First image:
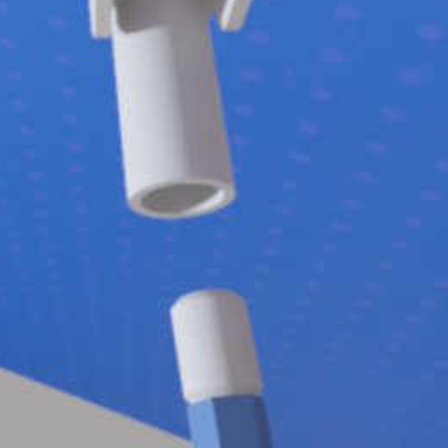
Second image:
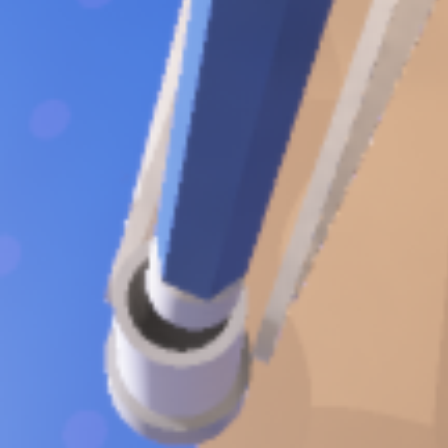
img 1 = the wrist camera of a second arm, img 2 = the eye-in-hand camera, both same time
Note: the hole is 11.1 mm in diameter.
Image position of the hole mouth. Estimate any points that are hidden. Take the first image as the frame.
(181, 199)
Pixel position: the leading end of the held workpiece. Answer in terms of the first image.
(206, 298)
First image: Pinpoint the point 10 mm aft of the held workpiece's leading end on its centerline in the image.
(221, 381)
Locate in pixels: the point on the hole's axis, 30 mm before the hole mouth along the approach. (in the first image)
(212, 444)
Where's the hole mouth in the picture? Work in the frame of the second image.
(179, 299)
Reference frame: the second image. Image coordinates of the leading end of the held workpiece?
(193, 285)
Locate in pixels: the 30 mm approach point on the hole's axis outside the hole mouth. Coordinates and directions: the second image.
(181, 224)
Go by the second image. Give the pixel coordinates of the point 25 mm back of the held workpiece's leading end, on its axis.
(209, 216)
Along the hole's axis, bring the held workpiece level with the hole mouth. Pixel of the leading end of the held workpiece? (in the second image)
(192, 314)
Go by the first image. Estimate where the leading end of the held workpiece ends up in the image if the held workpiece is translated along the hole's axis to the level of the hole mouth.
(193, 201)
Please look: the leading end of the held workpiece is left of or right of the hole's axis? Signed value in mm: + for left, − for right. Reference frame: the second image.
-1.2
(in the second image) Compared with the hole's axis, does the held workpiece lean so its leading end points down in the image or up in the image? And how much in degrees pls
0 deg
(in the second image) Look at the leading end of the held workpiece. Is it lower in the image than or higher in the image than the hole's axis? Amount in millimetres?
lower, 1.6 mm
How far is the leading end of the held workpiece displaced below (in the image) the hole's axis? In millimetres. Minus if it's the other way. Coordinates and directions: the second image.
1.6
